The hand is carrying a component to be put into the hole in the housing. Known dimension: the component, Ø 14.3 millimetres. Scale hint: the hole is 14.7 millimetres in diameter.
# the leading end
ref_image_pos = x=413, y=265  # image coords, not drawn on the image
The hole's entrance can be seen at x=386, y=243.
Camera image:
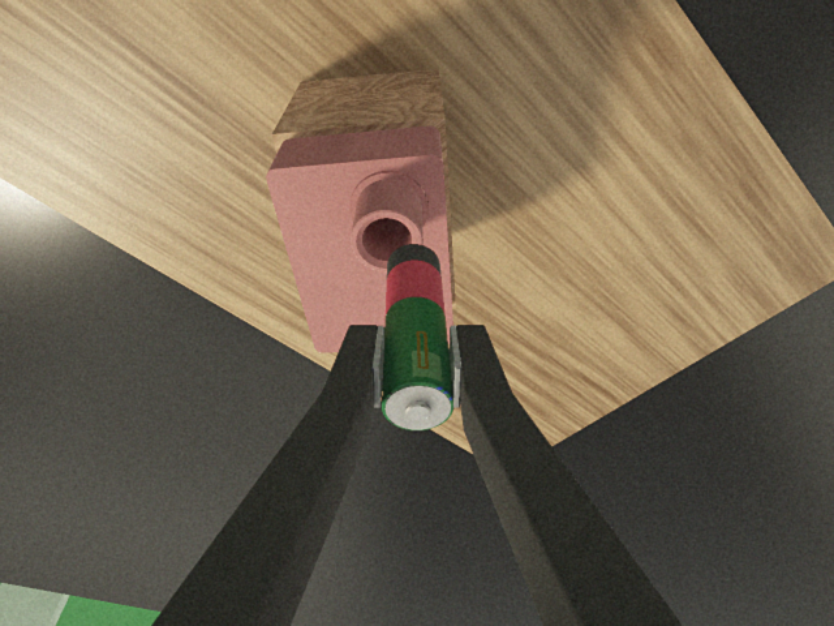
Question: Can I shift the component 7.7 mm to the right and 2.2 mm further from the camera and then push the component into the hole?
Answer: No. That move goes the wrong way. Move the component 7.7 mm to the left and 2.2 mm further from the camera. Then push it straight in.

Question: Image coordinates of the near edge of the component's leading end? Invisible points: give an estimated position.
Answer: x=414, y=243

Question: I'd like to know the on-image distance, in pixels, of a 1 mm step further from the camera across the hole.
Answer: 2.9

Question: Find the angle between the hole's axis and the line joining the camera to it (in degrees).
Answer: 31.6

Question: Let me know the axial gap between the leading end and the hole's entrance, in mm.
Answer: 14.6

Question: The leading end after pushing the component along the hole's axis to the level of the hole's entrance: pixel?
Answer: x=413, y=237

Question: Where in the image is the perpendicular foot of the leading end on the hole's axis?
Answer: x=384, y=271

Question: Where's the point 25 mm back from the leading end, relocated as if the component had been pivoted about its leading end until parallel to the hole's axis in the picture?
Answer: x=413, y=326

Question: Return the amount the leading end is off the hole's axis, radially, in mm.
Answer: 8.0
